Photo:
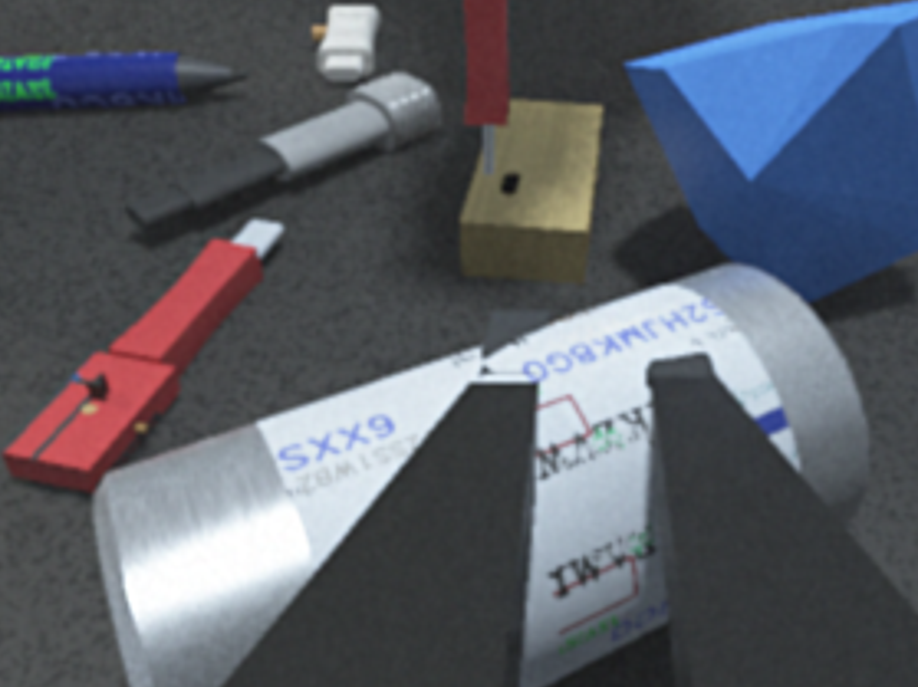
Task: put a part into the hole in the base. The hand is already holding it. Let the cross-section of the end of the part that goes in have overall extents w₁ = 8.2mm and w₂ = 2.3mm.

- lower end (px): (489, 166)
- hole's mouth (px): (510, 183)
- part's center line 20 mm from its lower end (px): (488, 86)
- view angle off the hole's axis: 58°
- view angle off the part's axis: 59°
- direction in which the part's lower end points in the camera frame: [-0.05, 0.82, 0.57]
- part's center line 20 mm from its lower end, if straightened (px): (488, 86)

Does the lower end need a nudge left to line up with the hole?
no

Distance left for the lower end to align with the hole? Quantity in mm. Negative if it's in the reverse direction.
-4.7

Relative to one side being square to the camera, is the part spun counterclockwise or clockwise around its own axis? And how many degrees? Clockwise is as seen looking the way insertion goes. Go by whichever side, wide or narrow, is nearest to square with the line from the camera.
Can't tell exactly from this view: probably between 22° clockwise and 20° counterclockwise. I'd look again from closer, or from another side.

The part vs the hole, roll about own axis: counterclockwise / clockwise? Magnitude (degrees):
Can't tell exactly from this view: somewhere between 21° clockwise and 21° counterclockwise. I'd look again from closer, or from another side.

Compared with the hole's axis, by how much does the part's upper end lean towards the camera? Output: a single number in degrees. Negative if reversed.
0

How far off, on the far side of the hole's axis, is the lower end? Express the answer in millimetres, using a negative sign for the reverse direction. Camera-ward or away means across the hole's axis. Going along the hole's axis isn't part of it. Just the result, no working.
-0.4

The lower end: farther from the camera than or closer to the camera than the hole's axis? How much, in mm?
0.4 mm closer
